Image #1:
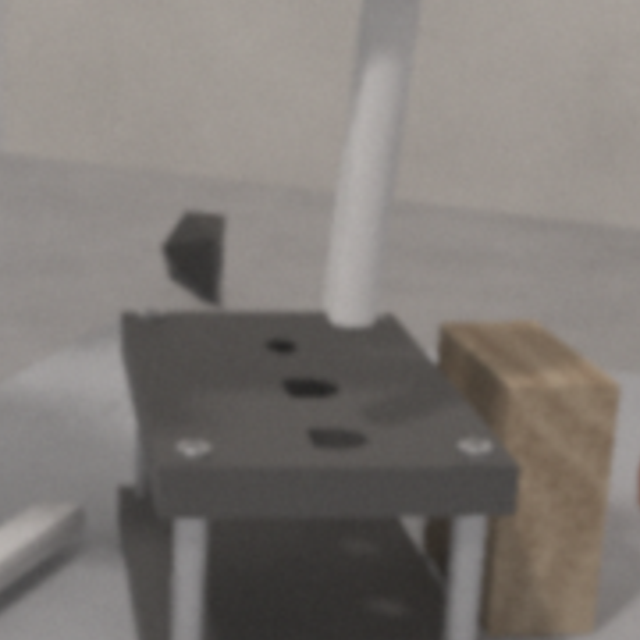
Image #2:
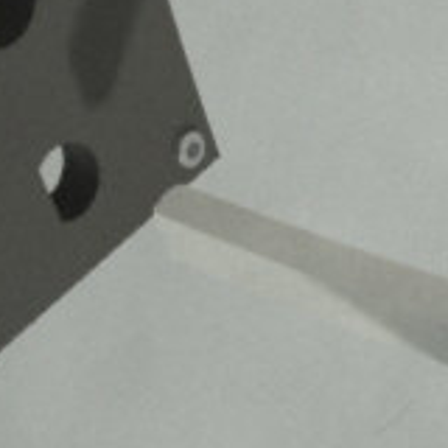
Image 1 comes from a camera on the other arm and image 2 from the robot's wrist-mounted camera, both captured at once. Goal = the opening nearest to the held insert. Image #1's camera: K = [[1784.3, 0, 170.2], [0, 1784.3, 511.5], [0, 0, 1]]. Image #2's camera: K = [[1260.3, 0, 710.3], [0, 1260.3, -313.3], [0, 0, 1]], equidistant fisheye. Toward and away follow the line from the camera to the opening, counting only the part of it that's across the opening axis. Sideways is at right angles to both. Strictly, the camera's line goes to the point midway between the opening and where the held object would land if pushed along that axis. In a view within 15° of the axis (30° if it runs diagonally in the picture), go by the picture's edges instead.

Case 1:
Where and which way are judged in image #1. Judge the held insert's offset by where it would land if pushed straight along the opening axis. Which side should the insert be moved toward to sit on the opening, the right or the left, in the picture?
left
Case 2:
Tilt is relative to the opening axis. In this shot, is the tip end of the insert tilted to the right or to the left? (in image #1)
It's tilted to the left.
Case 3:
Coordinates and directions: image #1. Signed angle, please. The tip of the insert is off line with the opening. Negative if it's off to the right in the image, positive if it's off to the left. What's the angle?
4°
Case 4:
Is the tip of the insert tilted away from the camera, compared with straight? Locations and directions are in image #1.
Yes
